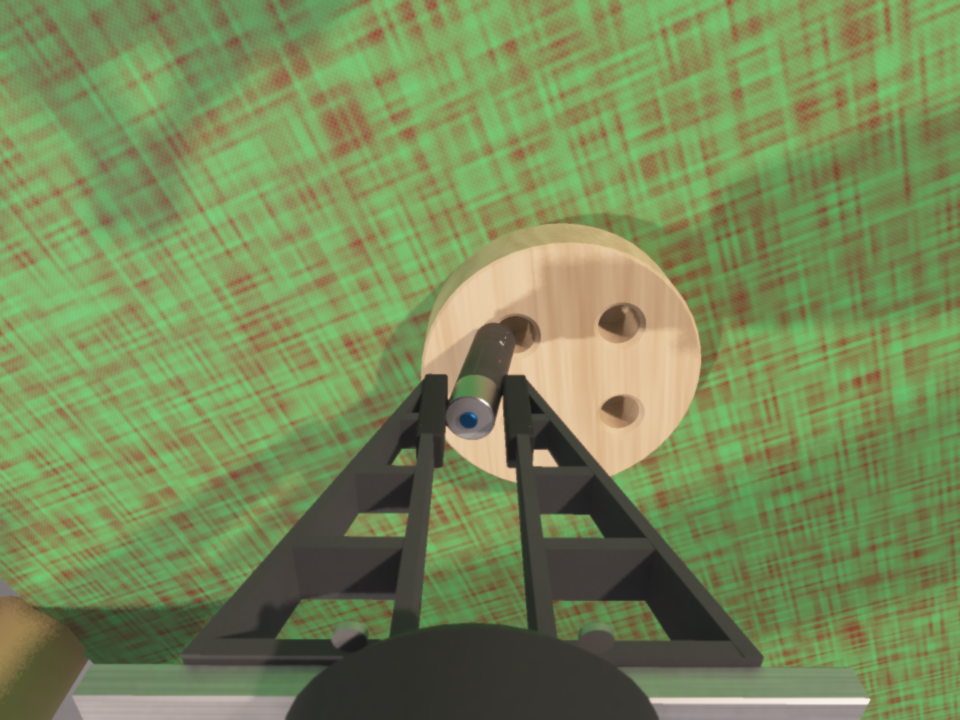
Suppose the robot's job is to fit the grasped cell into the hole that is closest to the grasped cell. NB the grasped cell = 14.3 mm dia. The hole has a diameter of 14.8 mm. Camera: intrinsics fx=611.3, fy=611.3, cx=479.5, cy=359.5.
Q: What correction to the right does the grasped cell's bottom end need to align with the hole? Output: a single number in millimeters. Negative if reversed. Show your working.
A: Tip at (495, 341), hole at (515, 337)
Gap along the axis ≈ 4.3 mm
Pushed straight in, it lands at (494, 335)
Its miss has a component of 20.2 px to the left
Scale that way ≈ 2.85 px/mm
Offset = 20.2 / 2.85 = 7.1 mm
=> 7.1

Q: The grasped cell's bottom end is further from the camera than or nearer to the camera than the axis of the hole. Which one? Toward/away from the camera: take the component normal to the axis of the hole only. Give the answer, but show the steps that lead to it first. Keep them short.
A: Tip at (495, 341), hole at (515, 337)
Gap along the axis ≈ 4.3 mm
Pushed straight in, it lands at (494, 335)
Its miss has a component of 3.3 px nearer to the camera
Scale that way ≈ 2.57 px/mm
Offset = 3.3 / 2.57 = 1.3 mm
=> Nearer

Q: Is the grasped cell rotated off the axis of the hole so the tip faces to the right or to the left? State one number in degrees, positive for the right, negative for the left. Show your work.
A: Tip at (495, 341)
50 mm back along its center line: (469, 419)
If it were straight, that would be at (499, 422)
The difference has a component of 30.0 px to the left
At about 3.67 px/mm, that's 30.0 / 3.67 = 8.2 mm
Its back end leans asin(8.2 / 50) = 9° that way, so its tip points to the right
=> 9
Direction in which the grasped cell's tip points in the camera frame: [0.16, -0.45, 0.88]
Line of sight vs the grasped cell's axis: 27 degrees
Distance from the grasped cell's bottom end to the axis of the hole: 7.2 mm
